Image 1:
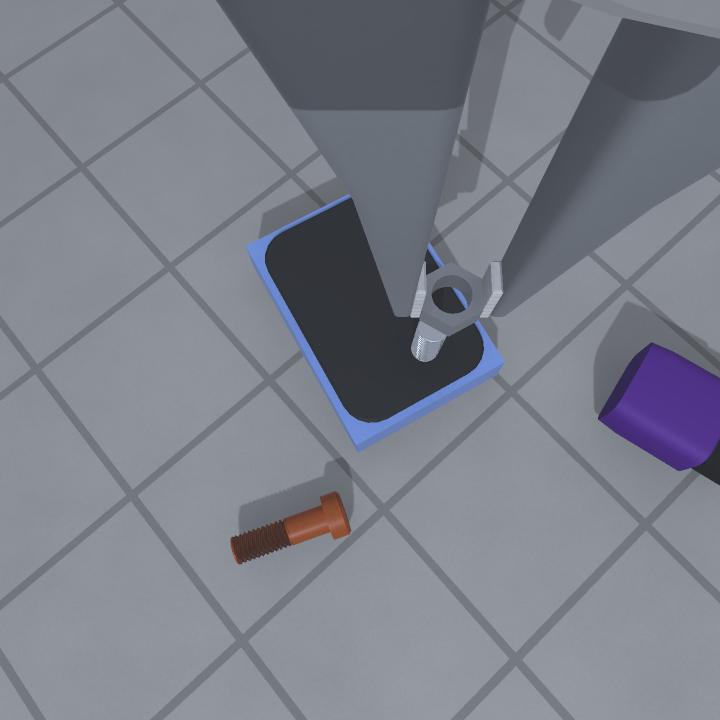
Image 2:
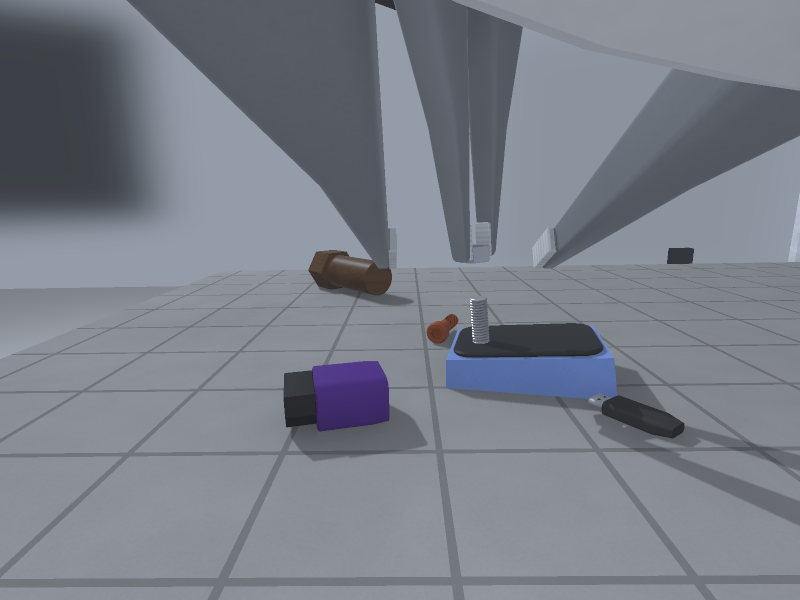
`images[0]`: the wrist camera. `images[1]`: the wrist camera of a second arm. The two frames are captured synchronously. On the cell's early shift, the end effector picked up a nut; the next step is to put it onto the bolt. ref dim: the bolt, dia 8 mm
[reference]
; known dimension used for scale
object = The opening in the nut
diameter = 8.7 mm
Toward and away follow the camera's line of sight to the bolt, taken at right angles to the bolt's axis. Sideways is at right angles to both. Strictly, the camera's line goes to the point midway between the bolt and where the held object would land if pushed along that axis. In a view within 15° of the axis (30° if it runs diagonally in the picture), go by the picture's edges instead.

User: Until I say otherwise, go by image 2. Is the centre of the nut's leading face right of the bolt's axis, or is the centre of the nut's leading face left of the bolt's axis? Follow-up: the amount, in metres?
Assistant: Left, 0.0006 m
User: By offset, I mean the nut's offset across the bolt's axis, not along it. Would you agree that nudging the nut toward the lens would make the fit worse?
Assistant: Yes
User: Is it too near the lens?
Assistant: Yes
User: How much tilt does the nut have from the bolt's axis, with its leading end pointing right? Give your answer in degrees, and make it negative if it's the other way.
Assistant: -1
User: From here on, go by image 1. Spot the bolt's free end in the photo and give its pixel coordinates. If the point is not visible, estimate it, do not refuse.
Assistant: [433, 327]
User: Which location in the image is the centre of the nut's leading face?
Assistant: [447, 305]
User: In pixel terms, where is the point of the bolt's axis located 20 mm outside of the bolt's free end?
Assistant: [445, 300]
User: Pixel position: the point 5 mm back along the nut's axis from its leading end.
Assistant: [450, 297]
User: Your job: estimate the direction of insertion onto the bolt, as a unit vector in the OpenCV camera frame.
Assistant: [-0.01, 0.24, 0.97]
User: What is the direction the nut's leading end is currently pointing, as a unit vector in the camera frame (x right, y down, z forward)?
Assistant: [0.00, 0.26, 0.97]
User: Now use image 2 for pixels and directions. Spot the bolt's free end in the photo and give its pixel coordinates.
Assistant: [478, 297]
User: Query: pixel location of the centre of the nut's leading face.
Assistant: [474, 261]
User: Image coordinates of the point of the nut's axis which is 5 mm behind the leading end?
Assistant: [474, 250]
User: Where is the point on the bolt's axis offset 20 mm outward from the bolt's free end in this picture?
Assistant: [475, 253]
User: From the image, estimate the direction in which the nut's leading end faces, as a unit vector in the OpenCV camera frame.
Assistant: [0.08, 0.98, 0.21]
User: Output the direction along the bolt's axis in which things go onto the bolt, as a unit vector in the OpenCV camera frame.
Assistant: [0.09, 0.97, 0.20]
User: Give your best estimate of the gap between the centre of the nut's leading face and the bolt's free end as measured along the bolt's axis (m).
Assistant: 0.0168 m
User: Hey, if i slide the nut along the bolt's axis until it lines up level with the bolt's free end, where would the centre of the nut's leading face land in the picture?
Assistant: [477, 298]
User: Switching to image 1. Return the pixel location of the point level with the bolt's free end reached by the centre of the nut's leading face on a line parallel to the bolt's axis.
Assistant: [438, 327]
